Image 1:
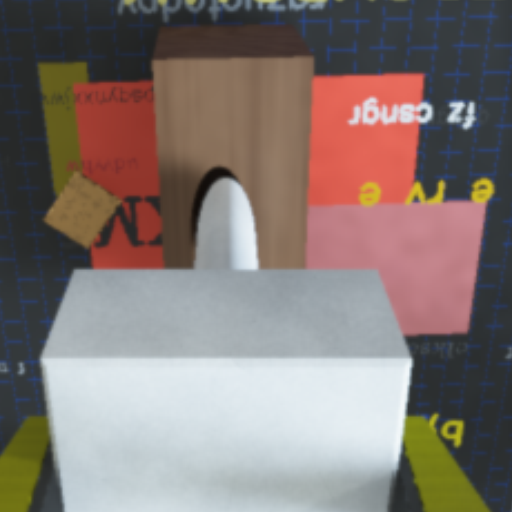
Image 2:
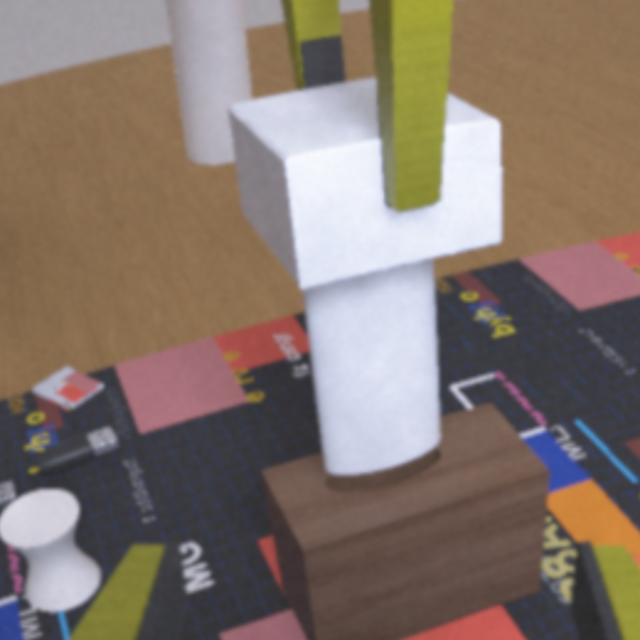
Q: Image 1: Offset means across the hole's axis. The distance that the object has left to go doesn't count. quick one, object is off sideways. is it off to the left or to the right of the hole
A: to the right
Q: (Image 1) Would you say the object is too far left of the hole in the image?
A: No
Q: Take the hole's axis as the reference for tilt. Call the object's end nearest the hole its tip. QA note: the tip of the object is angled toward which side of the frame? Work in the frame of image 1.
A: Right
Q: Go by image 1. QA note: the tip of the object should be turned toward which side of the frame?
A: Left
